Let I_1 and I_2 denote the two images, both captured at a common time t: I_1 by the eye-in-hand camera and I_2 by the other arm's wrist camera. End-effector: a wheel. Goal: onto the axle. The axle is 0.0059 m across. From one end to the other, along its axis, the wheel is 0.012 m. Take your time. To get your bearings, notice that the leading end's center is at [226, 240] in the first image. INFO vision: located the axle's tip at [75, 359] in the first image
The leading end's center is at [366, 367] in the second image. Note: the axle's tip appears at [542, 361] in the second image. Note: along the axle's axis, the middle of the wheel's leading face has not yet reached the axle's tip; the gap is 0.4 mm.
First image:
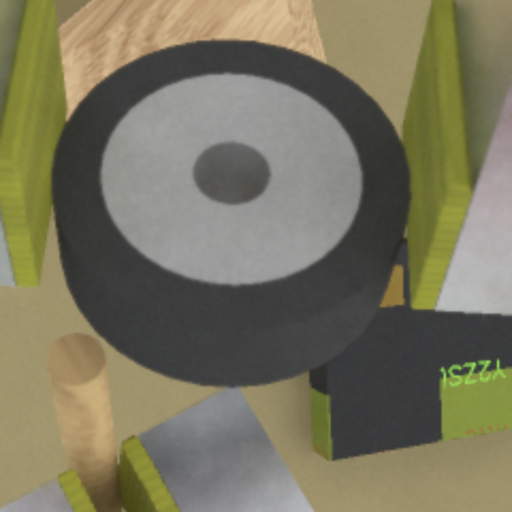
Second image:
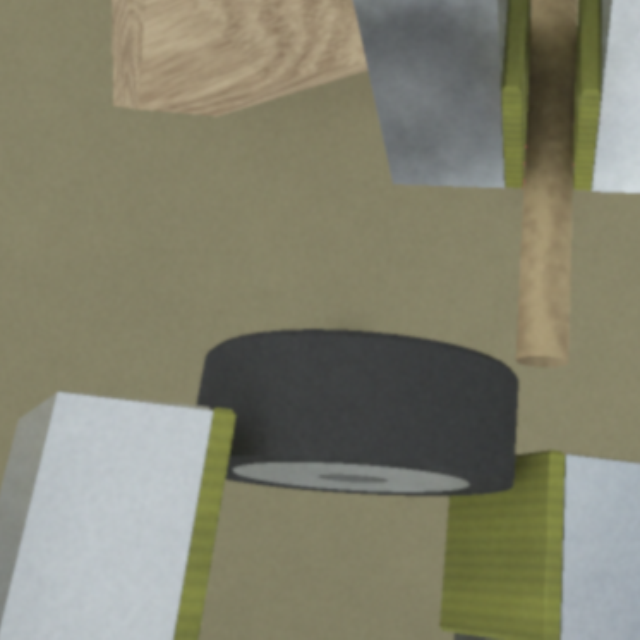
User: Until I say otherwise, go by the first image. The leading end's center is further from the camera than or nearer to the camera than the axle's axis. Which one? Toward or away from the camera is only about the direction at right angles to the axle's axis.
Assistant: Further
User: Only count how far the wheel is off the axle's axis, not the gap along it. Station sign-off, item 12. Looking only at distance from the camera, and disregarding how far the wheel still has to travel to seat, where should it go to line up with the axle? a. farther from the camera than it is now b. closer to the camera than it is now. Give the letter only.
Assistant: b
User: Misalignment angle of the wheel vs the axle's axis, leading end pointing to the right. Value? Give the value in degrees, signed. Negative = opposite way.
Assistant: -1
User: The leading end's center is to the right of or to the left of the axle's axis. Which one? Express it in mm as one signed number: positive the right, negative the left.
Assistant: 15.9
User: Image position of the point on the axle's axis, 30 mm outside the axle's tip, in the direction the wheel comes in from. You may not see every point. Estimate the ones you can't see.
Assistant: [47, 178]
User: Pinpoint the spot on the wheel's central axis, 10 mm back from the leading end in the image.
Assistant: [230, 185]
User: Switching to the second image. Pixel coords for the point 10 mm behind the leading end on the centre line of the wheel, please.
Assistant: [355, 458]
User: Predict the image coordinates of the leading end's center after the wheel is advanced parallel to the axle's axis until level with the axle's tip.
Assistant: [366, 363]
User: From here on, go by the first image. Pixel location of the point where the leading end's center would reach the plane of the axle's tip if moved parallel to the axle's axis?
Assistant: [226, 242]
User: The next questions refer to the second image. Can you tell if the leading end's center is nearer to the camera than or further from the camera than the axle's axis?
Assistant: Further
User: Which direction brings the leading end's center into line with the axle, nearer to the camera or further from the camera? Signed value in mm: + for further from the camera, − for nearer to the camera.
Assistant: -6.2
